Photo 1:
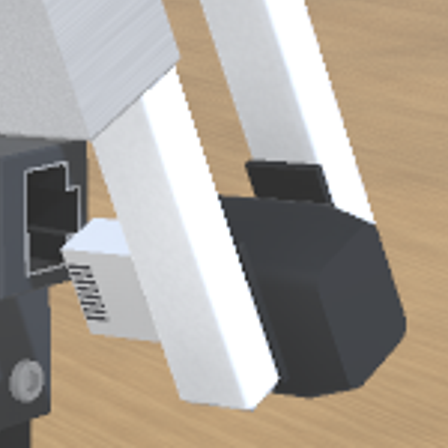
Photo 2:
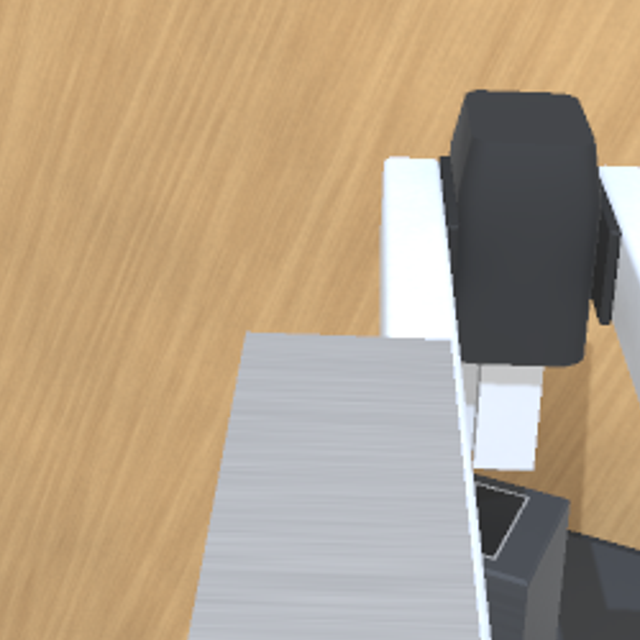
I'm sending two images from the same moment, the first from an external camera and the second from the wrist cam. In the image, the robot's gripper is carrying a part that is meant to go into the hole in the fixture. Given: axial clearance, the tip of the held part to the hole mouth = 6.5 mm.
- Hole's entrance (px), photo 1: [46, 218]
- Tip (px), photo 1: [90, 275]
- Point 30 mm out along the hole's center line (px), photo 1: [246, 249]
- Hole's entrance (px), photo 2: [481, 518]
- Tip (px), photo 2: [498, 439]
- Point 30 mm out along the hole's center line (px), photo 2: [500, 272]
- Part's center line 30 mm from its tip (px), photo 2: [519, 201]
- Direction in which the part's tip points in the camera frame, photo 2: [-0.04, 0.94, 0.35]
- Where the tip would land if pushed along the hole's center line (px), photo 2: [494, 489]
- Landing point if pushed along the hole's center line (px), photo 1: [48, 268]

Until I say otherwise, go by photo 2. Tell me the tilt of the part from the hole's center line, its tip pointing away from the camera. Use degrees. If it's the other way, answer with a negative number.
3

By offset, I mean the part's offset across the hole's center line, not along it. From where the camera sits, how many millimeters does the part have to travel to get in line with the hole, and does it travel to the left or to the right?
1.3 mm, to the left

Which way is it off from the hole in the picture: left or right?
Right

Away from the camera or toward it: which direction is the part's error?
Away from the camera.

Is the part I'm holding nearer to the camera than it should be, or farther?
It's farther than it should be.

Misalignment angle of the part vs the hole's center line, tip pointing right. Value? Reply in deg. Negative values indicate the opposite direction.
0

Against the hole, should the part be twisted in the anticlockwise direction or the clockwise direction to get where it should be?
clockwise

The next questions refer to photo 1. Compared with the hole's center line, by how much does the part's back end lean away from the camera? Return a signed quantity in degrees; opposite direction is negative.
-2
